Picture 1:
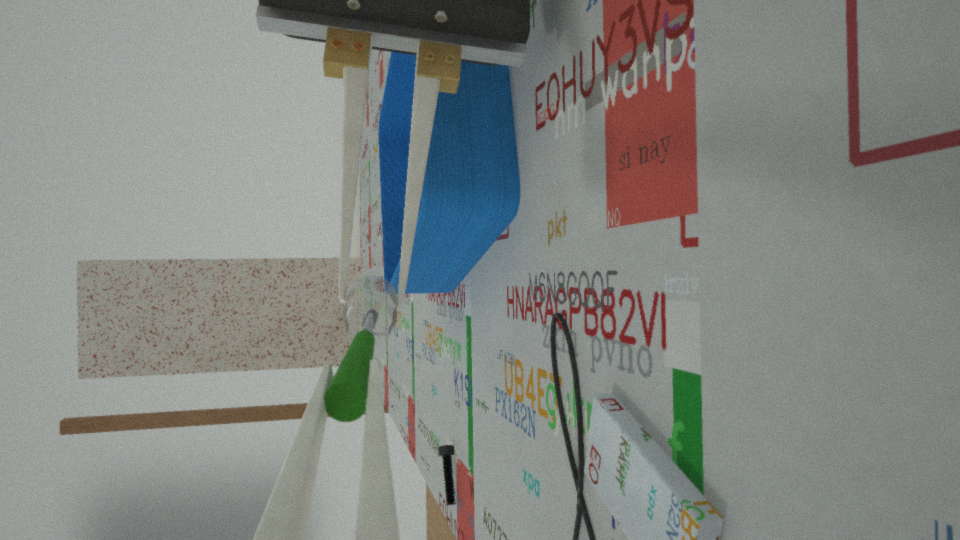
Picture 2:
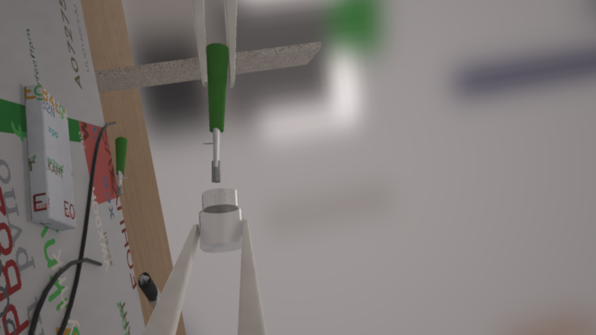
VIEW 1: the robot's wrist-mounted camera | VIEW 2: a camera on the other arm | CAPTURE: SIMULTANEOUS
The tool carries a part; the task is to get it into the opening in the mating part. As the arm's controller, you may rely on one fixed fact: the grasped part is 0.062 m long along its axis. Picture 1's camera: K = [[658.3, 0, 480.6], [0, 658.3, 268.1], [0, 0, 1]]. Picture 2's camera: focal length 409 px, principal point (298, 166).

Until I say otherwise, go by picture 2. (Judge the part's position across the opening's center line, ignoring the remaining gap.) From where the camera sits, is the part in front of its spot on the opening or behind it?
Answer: in front
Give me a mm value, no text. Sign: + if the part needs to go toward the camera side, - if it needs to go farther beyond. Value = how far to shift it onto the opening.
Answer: -5
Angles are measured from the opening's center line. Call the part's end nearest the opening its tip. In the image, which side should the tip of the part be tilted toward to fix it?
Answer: Right
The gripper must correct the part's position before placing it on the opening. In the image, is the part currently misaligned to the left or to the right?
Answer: To the left
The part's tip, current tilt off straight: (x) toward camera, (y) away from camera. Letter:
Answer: y
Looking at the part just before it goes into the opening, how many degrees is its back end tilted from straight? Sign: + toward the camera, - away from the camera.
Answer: +4.9°
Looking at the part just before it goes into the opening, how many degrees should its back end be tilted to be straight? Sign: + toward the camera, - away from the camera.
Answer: -4.9°
